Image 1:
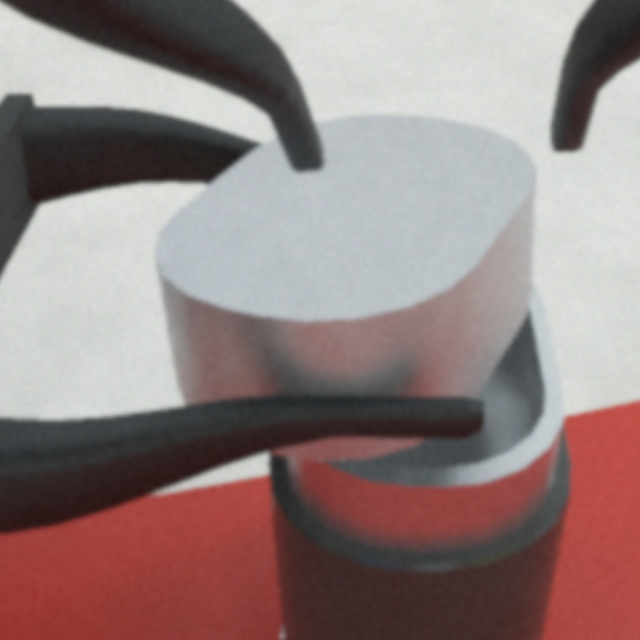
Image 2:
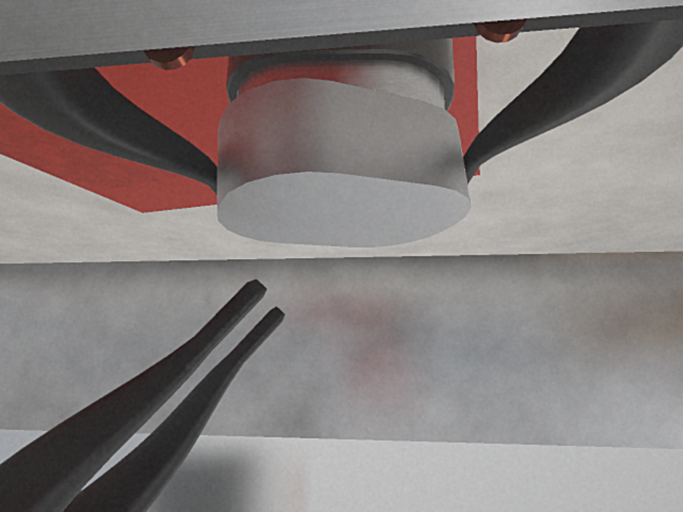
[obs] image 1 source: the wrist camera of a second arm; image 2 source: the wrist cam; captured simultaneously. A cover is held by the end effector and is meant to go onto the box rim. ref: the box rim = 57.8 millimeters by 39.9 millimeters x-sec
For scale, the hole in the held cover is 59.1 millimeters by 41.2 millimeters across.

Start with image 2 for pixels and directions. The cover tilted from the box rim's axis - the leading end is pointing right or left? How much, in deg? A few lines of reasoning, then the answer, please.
Leading end at (341, 142)
20 mm back along its center line: (346, 214)
If it were straight, that would be at (340, 215)
The difference has a component of 6.1 px right
At about 4.03 px/mm, that's 6.1 / 4.03 = 1.5 mm
Its back end leans asin(1.5 / 20) = 4° that way, so its leading end points left
=> 4 degrees left
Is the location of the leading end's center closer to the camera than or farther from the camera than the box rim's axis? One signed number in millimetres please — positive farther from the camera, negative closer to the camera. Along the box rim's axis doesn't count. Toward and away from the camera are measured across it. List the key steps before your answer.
Image 2: leading end at (341, 142), box rim at (340, 147)
Image 1: leading end at (361, 327), box rim at (421, 346)
Let g be the gap along the axis, d the offset away from image 2's camera, and s the offset to the right in image 2
s ≈ 0.3 mm
In image 2 it looks -1.3 mm out along the axis: 0.89 g + 0.45 d = -1.3
In image 1 it looks -8.9 mm across the axis (right is positive): 1.0 d - 0.03 s = -8.9
Solving: g = 3.0 mm, d = -8.9 mm
=> -8.9
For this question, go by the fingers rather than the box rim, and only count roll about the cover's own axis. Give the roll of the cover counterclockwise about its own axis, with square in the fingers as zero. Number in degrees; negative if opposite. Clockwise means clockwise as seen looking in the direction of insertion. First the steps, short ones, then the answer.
Across its leading end, its midline runs from (219, 122) to (439, 158)
Square in the fingers, that would run from (223, 151) to (459, 132)
So it's rolled about 25° clockwise
=> -25
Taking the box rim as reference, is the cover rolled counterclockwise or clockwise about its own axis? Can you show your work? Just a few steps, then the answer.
Across its leading end, its midline runs from (219, 122) to (439, 158)
Matched to the box rim, that would run from (223, 151) to (459, 132)
So it's rolled about 25° clockwise
=> Clockwise
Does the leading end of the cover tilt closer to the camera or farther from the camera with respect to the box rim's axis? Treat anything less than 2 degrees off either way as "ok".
Farther
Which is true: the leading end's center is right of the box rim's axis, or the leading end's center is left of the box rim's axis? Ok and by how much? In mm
0.3 mm right
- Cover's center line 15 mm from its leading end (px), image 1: (356, 238)
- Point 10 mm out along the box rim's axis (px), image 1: (424, 292)
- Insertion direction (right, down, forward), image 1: [-0.04, 0.80, 0.60]
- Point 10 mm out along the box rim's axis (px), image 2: (339, 180)
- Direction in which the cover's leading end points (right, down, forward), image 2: [-0.07, -0.96, 0.27]
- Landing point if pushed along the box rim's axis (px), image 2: (341, 131)
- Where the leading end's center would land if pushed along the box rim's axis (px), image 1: (361, 343)
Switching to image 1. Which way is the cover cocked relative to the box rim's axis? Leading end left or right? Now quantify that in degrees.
3 degrees right
